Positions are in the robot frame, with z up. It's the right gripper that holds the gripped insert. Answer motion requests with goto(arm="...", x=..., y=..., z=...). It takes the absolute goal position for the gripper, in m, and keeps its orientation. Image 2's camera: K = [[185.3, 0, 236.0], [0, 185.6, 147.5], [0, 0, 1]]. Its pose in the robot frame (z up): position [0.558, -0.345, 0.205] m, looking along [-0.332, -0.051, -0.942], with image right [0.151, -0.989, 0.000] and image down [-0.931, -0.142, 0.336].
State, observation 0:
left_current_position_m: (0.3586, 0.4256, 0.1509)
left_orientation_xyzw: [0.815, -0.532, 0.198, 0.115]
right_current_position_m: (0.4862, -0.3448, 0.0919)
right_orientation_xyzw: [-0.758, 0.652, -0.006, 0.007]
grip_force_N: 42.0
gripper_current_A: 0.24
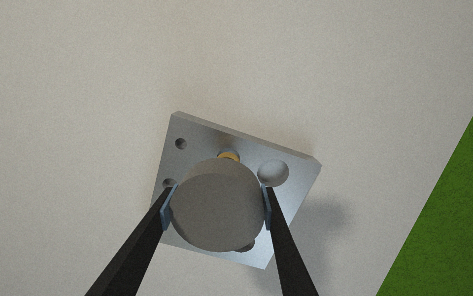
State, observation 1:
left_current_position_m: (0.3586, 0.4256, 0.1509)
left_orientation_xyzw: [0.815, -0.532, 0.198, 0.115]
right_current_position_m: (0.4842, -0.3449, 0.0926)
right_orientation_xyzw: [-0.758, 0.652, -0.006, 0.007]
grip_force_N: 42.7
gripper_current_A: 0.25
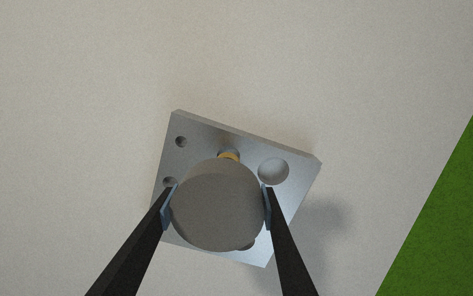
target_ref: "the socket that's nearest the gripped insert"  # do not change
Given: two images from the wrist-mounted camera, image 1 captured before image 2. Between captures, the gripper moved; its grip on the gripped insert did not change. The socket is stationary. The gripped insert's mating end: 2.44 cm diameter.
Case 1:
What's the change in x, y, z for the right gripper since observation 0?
(-0.0020, -0.0001, 0.0007)
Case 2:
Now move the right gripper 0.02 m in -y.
goto(arm="right", x=0.4842, y=-0.3649, z=0.0926)
